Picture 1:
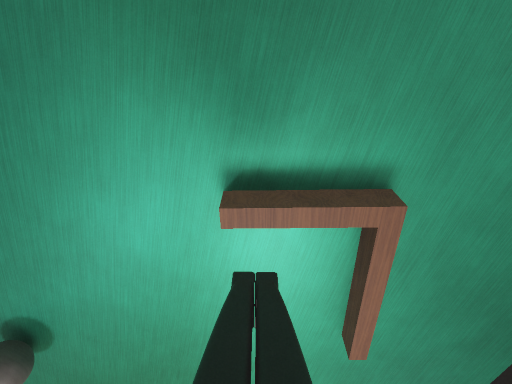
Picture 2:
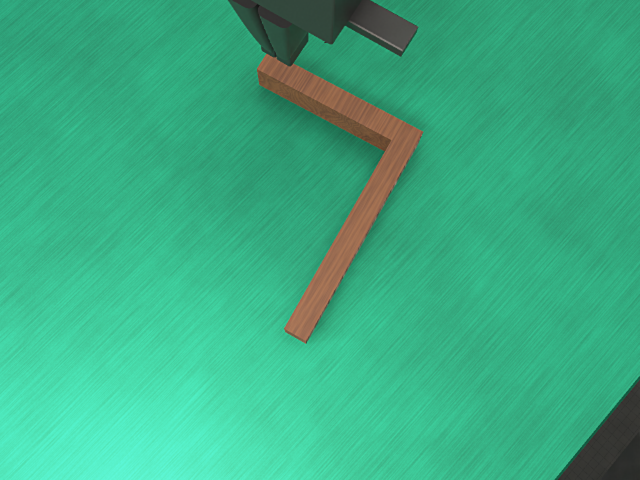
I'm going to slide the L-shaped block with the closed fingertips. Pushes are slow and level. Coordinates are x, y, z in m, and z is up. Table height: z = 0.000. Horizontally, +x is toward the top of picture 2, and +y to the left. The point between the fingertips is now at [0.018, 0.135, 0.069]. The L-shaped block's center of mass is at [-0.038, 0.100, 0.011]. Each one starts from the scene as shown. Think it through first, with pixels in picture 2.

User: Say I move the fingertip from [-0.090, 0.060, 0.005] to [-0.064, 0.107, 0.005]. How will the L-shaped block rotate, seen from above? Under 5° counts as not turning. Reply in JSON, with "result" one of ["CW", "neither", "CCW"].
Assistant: Center of mass: [344, 179]
Path: [411, 264] to [332, 221]
Looking along the push, its line passes 0.025 m left of the center of mass.
Pushing on the left turns it clockwise.
Answer: {"result": "CW"}

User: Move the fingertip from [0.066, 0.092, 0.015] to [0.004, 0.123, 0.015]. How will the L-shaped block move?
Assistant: Center of mass: [344, 179]
Path: [355, 19] to [306, 110]
Looking along the push, its line passes 0.040 m right of the center of mass.
Pushing on the right turns it counterclockwise.
Answer: It slides, and turns counterclockwise by about 10° (seen from above).

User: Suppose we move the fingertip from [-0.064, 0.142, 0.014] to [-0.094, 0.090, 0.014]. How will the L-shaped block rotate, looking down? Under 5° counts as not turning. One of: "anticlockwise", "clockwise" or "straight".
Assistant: Center of mass: [344, 179]
Path: [273, 218] to [362, 268]
Looking along the push, its line passes 0.043 m right of the center of mass.
Pushing on the right turns it counterclockwise.
Answer: anticlockwise

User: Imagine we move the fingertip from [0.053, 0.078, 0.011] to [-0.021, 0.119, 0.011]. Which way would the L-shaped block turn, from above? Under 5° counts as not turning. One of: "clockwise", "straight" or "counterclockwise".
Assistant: Center of mass: [344, 179]
Path: [377, 41] to [312, 151]
Looking along the push, its line passes 0.025 m right of the center of mass.
Pushing on the right turns it counterclockwise.
Answer: counterclockwise

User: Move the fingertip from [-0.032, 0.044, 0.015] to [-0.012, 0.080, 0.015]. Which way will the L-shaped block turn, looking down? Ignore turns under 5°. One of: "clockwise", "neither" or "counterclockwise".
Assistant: Center of mass: [344, 179]
Path: [437, 166] to [378, 135]
Looking along the push, its line passes 0.033 m right of the center of mass.
Pushing on the right turns it counterclockwise.
Answer: counterclockwise

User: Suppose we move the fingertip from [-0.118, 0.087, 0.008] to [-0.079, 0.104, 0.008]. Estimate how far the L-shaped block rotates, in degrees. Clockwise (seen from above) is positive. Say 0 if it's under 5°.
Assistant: Center of mass: [344, 179]
Path: [367, 311] to [338, 246]
Looking along the push, its line passes 0.020 m left of the center of mass.
Pushing on the left turns it clockwise.
Answer: 11
